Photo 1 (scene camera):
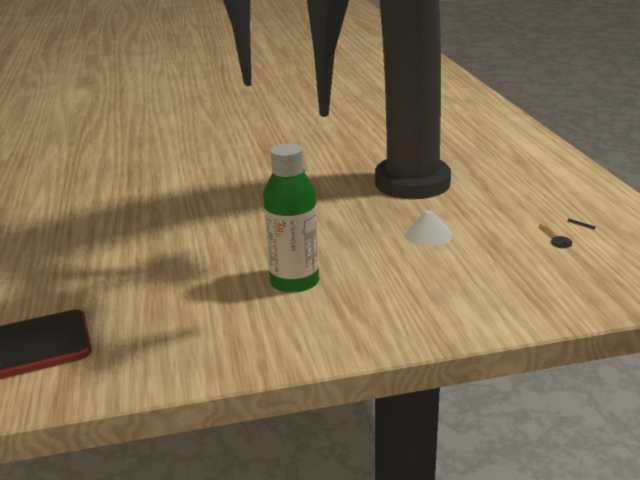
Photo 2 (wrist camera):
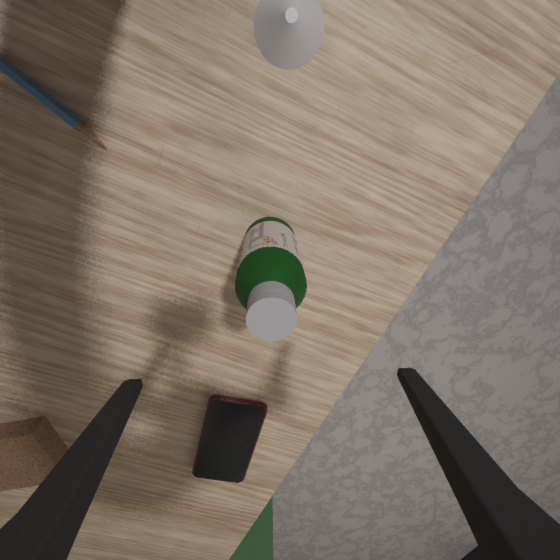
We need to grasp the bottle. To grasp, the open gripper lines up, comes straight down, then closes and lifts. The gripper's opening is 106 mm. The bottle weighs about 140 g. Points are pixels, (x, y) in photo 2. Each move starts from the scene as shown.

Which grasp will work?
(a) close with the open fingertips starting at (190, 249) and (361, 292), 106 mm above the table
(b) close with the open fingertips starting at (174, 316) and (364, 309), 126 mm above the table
(b)

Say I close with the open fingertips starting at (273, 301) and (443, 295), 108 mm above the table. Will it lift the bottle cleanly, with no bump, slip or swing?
No.

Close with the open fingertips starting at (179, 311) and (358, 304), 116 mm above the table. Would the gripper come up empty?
No.

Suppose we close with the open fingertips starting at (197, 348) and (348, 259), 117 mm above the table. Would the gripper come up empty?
No

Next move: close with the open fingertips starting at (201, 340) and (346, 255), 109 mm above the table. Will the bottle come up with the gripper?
Yes

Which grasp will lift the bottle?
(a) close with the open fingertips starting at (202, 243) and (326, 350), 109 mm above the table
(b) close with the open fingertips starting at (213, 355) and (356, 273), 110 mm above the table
(a)

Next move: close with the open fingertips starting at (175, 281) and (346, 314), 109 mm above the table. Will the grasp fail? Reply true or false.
false
